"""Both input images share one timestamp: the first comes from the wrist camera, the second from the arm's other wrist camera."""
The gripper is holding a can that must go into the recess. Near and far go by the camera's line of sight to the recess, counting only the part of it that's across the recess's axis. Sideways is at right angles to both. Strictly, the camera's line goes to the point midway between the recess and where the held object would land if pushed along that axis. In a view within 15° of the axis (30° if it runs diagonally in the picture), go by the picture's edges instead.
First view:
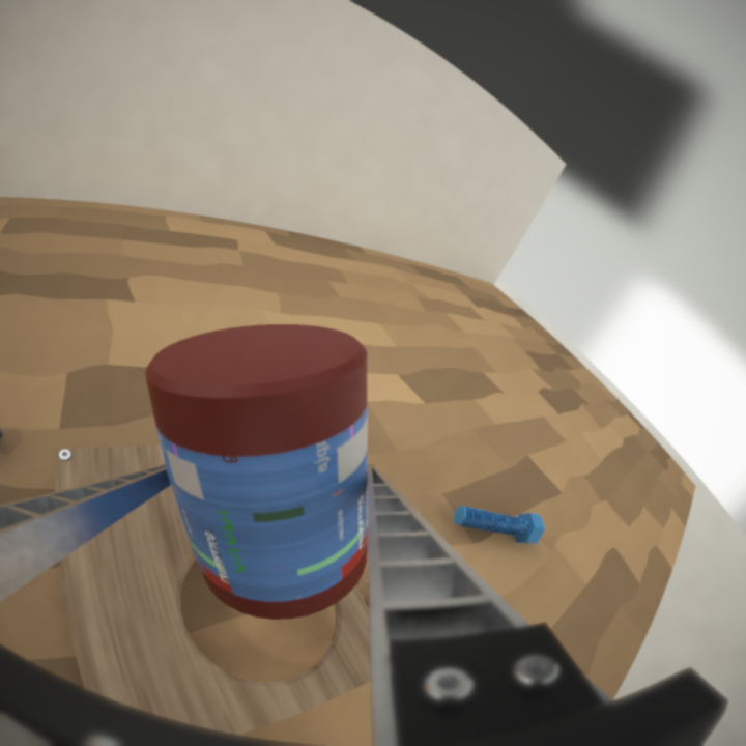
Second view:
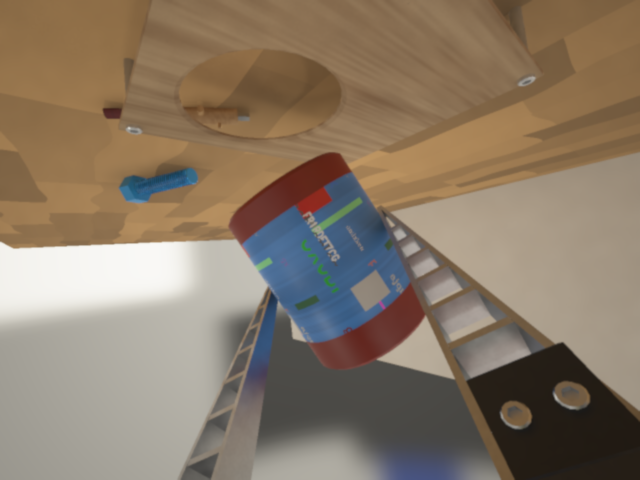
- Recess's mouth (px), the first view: (261, 605)
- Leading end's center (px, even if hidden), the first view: (283, 555)
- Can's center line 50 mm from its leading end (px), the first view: (265, 446)
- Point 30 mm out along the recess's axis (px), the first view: (276, 584)
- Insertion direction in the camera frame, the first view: [-0.42, 0.76, 0.50]
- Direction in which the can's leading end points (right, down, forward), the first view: [-0.01, 0.95, 0.32]
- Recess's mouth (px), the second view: (265, 109)
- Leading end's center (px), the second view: (283, 189)
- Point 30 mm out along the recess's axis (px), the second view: (271, 171)
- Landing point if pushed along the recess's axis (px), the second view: (276, 118)
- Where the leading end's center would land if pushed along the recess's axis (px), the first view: (264, 585)

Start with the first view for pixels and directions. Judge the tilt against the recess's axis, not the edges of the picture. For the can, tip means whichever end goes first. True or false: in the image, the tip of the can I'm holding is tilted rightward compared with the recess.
True

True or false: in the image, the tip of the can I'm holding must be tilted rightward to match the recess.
False

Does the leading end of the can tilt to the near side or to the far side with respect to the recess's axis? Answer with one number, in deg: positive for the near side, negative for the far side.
6.5

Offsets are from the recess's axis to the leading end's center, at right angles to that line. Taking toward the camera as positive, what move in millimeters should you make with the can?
9.6 mm

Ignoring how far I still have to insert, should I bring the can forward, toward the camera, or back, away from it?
I should bring it forward.

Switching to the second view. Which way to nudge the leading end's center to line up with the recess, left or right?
Left

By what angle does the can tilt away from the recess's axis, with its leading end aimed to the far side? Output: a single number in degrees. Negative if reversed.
-4.1

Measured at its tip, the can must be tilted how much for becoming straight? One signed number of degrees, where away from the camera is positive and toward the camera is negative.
+4.1°
